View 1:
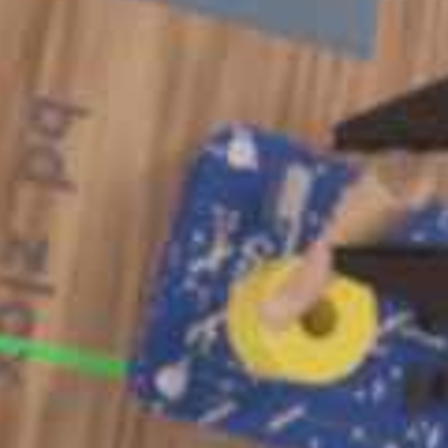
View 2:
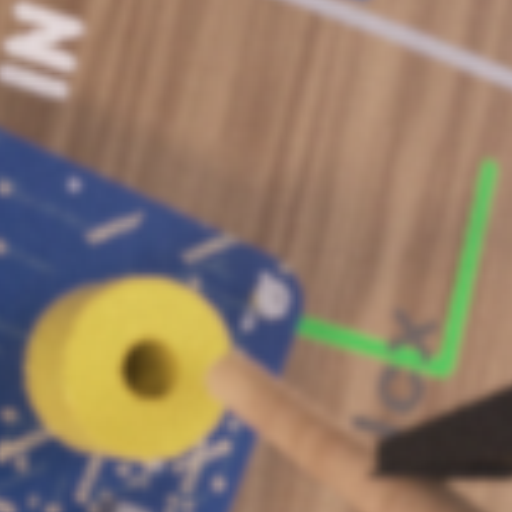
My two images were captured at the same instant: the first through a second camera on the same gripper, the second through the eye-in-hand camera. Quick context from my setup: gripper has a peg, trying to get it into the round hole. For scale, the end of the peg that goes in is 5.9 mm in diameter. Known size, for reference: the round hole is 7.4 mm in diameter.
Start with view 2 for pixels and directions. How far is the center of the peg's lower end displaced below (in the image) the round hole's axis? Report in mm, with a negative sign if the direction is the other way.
+1
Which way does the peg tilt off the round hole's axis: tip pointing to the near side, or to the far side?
Near side
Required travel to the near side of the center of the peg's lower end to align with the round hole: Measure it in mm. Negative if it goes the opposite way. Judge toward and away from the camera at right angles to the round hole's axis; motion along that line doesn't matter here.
+9
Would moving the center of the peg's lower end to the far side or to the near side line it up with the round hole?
Near side
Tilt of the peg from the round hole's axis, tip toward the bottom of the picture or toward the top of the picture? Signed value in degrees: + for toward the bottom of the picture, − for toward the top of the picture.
-17.7
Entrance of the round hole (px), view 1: [319, 317]
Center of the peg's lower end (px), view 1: [275, 316]
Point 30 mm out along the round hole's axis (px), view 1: [409, 315]
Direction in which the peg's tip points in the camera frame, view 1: [-0.21, 0.41, 0.89]
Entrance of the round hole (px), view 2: [150, 369]
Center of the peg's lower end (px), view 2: [229, 376]
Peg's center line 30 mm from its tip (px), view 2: [361, 473]
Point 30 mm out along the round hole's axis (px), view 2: [260, 372]
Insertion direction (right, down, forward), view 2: [-0.36, -0.09, 0.93]
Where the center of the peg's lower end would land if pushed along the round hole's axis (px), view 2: [220, 376]
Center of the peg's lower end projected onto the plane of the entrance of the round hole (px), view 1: [269, 316]
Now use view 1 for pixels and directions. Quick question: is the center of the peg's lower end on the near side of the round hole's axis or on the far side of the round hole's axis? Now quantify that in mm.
Near side, 9 mm
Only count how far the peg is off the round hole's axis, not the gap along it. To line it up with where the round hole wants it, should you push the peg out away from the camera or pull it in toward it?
Push out
